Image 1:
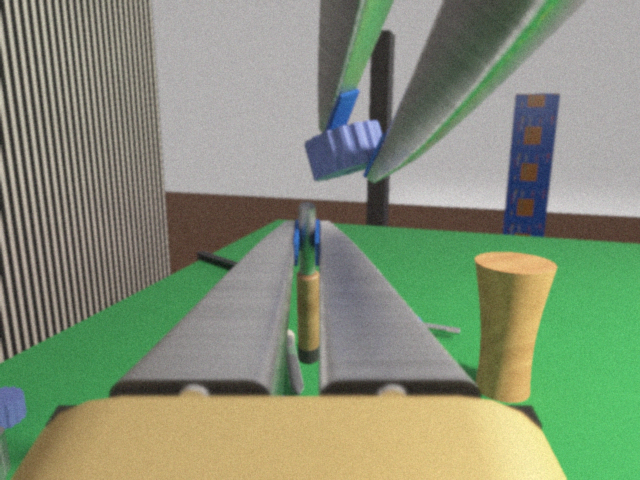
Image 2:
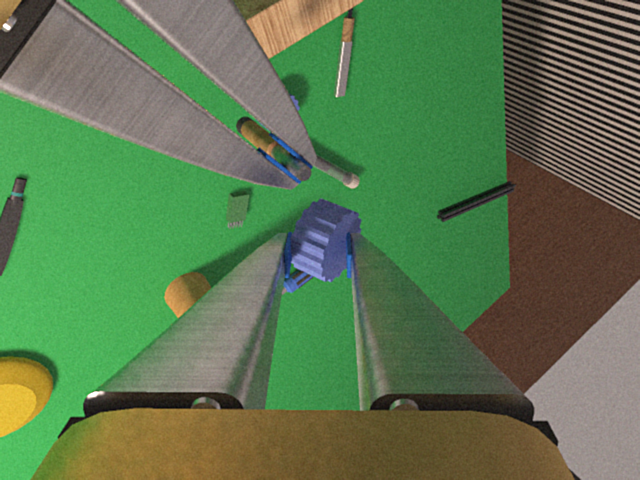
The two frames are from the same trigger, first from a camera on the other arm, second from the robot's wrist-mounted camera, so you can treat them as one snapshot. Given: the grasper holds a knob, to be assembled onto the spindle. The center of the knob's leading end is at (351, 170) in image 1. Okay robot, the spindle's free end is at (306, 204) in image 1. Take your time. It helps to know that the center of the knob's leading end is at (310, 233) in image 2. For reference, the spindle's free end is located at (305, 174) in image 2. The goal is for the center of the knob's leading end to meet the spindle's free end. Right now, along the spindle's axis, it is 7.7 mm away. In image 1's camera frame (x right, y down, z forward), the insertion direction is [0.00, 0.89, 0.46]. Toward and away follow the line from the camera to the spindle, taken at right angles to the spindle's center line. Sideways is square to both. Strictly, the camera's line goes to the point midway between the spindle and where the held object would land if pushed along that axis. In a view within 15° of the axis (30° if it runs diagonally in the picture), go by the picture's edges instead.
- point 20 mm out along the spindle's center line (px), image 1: (306, 149)
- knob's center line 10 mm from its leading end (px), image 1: (343, 144)
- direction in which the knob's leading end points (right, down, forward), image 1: [0.27, 0.96, 0.02]
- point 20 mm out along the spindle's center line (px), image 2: (329, 194)
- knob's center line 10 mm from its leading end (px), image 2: (332, 243)
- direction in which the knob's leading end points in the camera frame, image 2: [-0.83, -0.36, 0.43]
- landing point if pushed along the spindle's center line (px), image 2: (302, 225)
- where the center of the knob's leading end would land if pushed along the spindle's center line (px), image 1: (350, 189)
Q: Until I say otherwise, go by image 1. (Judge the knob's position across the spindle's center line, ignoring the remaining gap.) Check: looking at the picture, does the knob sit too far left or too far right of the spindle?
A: Too far right
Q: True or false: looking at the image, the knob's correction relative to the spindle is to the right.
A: False
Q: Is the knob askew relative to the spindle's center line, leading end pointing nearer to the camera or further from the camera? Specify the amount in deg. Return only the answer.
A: nearer, 26°
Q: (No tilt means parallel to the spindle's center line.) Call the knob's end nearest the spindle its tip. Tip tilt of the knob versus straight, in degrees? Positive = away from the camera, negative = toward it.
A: -26°
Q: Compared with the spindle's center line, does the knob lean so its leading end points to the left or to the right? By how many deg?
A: right, 17°
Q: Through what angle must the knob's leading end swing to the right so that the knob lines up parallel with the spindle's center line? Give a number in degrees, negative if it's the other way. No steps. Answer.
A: -17
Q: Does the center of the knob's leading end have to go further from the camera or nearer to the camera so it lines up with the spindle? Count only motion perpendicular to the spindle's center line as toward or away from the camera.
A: nearer
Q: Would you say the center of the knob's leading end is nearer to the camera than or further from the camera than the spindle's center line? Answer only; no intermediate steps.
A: further
